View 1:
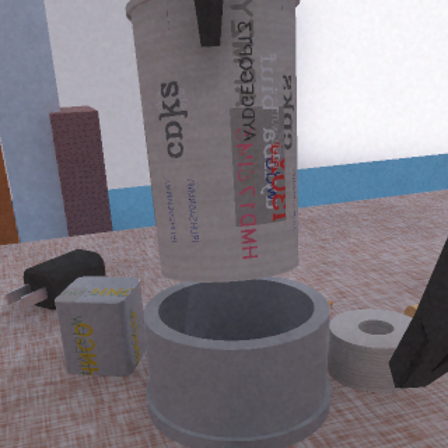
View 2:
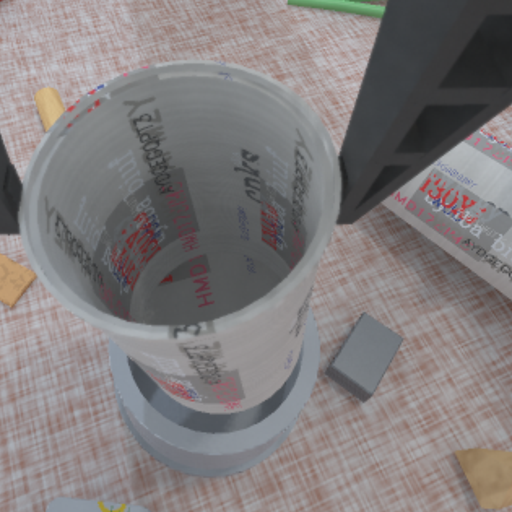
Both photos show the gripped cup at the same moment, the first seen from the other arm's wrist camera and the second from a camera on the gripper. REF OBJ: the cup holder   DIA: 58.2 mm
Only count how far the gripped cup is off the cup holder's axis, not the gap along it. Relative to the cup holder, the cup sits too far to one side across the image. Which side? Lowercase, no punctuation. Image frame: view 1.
left
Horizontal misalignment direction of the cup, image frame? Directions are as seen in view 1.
left
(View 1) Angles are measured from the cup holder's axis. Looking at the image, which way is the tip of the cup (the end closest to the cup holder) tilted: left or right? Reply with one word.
right
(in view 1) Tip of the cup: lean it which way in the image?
Left
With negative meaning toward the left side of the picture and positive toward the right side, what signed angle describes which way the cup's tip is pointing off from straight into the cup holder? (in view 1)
+2°
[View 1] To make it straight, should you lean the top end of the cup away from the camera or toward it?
toward
